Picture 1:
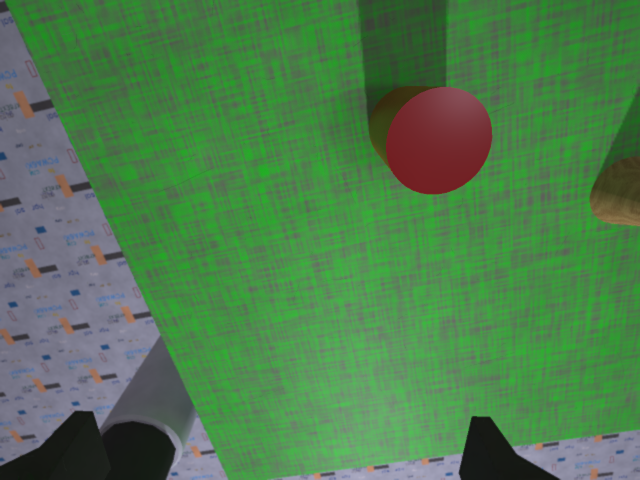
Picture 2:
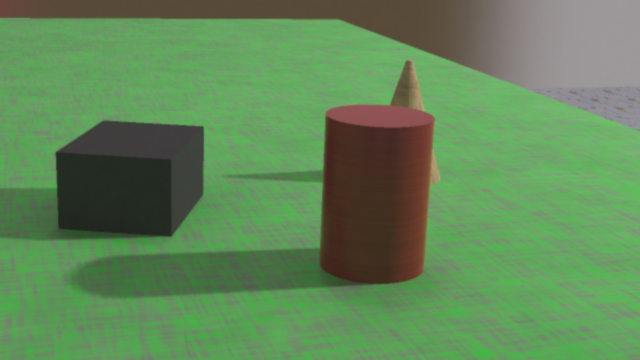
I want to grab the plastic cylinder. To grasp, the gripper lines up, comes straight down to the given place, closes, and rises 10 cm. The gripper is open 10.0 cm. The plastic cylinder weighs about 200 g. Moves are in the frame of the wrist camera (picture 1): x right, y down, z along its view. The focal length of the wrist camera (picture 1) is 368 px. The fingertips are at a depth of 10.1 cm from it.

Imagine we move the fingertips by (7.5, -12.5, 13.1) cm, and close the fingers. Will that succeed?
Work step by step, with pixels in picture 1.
Open fingertips: (343, 130) and (501, 132)
Their height above the table: 4.8 cm
Way in: clear.
The fingers overlap it by 3.6 cm from their tips.
Width at the pads: 5.9 cm
Once gripped, the pads press on it head-on.
Weight: about 200 g
Center of mass: (420, 134), 0.2 cm horizontally from the middle of where it's gripped
The pads can hold that.
Answer: Yes.
